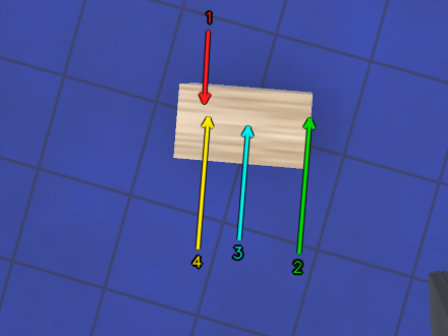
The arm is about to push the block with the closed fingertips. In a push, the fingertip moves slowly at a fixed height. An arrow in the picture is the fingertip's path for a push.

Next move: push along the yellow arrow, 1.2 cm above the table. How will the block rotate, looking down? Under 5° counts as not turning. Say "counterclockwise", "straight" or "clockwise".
clockwise

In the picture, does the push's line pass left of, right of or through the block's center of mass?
Left of it

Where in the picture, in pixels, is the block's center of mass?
[246, 123]
